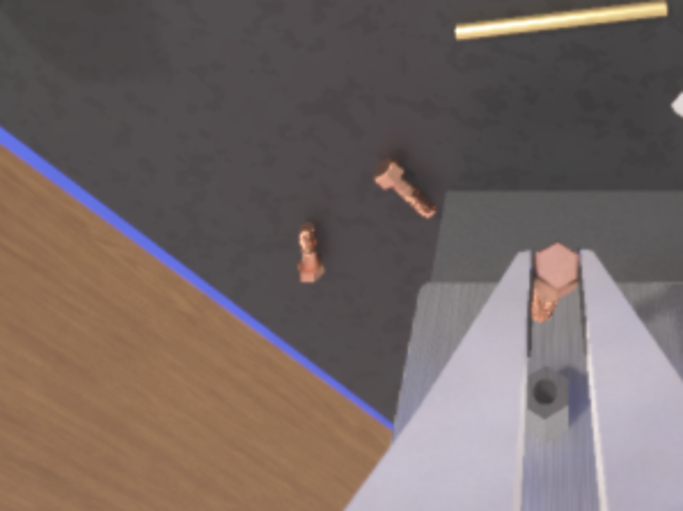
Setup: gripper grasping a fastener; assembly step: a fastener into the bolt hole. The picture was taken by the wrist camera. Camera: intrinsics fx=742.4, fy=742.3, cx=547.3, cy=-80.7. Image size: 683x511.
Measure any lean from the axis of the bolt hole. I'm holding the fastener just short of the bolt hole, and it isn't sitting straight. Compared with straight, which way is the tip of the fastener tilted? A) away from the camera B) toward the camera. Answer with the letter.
A
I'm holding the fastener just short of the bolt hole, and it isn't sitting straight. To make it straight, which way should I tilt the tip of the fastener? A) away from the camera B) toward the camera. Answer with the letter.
B
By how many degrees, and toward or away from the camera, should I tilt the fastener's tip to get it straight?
17 degrees, toward the camera.
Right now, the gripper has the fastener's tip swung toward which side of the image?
Left
